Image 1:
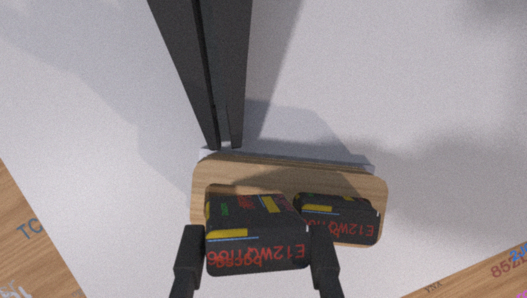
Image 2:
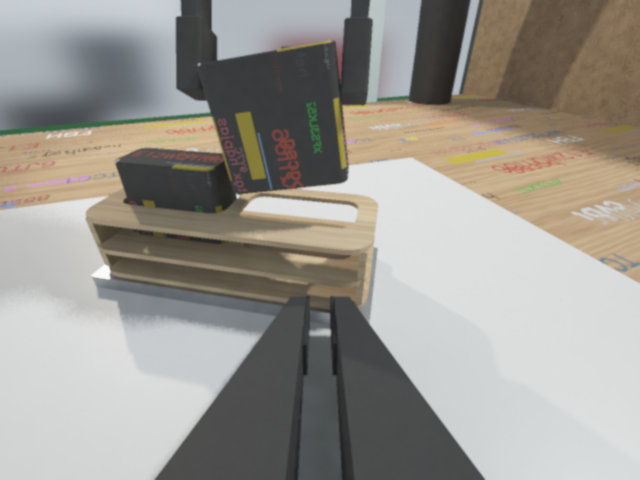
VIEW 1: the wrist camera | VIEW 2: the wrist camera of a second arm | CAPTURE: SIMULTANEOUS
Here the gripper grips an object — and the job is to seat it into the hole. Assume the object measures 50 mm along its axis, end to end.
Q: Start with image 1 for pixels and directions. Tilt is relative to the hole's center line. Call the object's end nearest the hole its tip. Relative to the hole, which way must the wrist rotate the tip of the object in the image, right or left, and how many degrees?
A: Right, 9 degrees
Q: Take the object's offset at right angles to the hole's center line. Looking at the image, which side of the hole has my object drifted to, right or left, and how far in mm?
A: Right, 2.3 mm
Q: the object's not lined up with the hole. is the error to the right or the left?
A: to the right
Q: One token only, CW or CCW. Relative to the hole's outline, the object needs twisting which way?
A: CW
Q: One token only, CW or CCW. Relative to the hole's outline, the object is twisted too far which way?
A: CCW
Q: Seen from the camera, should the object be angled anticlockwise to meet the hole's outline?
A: No
